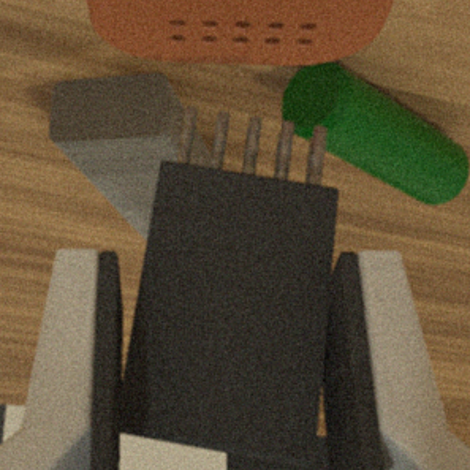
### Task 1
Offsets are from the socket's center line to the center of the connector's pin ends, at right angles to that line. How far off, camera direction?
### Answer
5.7 mm too far from the camera.

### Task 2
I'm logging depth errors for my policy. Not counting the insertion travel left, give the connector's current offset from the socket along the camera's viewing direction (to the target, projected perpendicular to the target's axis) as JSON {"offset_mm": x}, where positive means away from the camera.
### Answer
{"offset_mm": 5.7}

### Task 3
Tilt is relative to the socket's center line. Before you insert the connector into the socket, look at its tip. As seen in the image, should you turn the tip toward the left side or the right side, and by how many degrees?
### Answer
The left side, 8 degrees

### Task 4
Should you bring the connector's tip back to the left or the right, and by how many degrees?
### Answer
The left, 8°

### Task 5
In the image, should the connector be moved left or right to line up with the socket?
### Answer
Left

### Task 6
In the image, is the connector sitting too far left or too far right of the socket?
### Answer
Right
